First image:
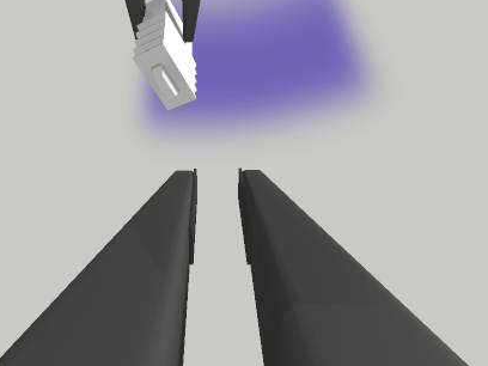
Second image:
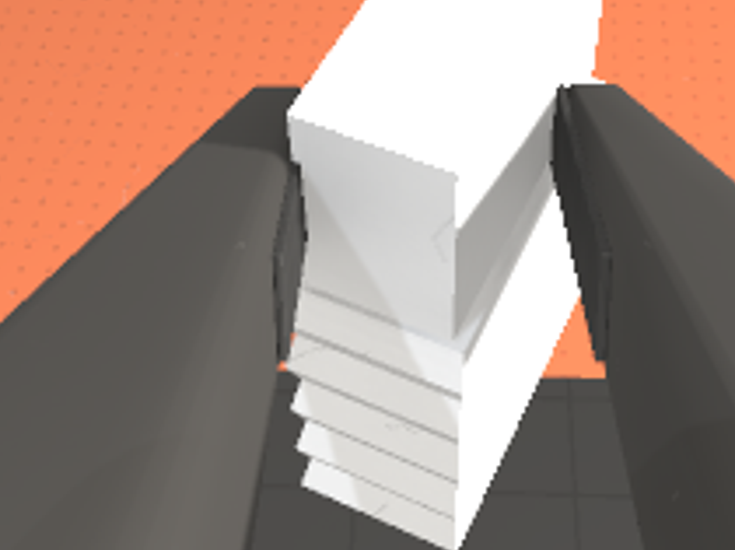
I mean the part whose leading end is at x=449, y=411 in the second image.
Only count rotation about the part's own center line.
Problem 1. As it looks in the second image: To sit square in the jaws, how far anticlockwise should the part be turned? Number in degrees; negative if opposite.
25
